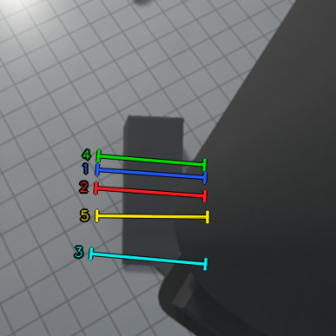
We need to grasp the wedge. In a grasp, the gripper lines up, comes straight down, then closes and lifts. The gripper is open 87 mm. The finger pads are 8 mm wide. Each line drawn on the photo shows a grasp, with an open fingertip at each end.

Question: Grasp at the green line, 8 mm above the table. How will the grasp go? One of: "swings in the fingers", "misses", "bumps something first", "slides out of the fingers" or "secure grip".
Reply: secure grip
